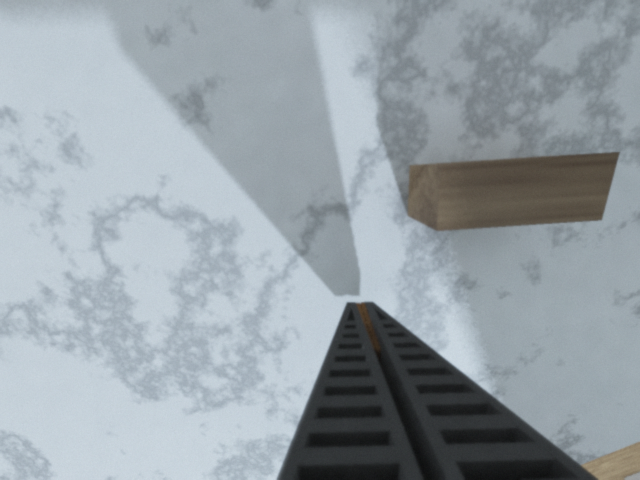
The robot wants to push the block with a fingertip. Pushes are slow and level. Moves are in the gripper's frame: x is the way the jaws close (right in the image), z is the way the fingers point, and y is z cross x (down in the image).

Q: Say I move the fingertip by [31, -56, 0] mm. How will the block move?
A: It slides, and turns clockwise by about 30° (seen from above).

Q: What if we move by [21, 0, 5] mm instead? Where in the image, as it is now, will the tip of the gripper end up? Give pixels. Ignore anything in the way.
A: [401, 306]
